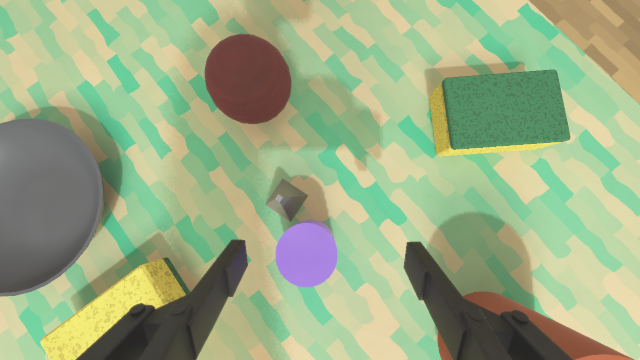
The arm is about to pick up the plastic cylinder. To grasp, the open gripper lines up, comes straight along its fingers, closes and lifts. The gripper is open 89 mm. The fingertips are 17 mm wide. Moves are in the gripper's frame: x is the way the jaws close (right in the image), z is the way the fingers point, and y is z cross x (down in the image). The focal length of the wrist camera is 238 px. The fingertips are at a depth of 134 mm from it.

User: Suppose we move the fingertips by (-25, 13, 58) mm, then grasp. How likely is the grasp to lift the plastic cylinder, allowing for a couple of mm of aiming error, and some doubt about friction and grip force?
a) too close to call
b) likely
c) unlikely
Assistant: b

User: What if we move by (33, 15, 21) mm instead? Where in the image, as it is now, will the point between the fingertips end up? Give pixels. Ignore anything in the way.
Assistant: (375, 255)
